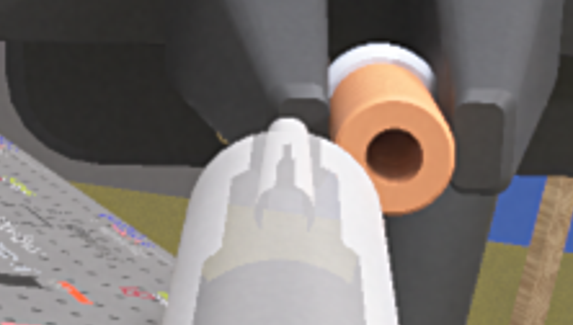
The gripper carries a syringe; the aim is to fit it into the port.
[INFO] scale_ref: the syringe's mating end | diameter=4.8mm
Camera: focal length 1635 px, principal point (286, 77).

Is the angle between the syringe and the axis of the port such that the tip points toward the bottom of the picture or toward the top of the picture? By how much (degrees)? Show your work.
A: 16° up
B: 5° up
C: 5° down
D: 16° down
Tip at (287, 138)
30 mm back along its center line: (283, 247)
If it were straight, that would be at (287, 211)
The difference has a component of 37.1 px toward the bottom of the picture
At about 13.29 px/mm, that's 37.1 / 13.29 = 2.8 mm
Its back end leans asin(2.8 / 30) = 5° that way, so its tip points toward the top of the picture
Answer: B
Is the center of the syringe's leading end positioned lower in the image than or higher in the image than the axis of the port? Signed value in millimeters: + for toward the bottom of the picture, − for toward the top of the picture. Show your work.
Tip at (287, 138), port at (394, 156)
Gap along the axis ≈ 0.3 mm
Pushed straight in, it lands at (287, 137)
Its miss has a component of 19.1 px toward the top of the picture
Scale that way ≈ 10.72 px/mm
Offset = 19.1 / 10.72 = 1.8 mm
Answer: -1.8
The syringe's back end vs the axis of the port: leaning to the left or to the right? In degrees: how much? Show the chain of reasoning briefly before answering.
Tip at (287, 138)
30 mm back along its center line: (283, 247)
If it were straight, that would be at (287, 211)
The difference has a component of 3.7 px to the left
At about 13.62 px/mm, that's 3.7 / 13.62 = 0.3 mm
Its back end leans asin(0.3 / 30) = 1° that way, so its tip points to the right
Answer: Left, 1°
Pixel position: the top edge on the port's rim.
(394, 127)
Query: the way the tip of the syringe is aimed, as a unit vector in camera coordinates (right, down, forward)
[0.01, -0.23, 0.97]
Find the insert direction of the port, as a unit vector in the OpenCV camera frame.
[0.00, -0.14, 0.99]
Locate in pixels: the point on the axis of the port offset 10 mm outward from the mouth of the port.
(401, 178)
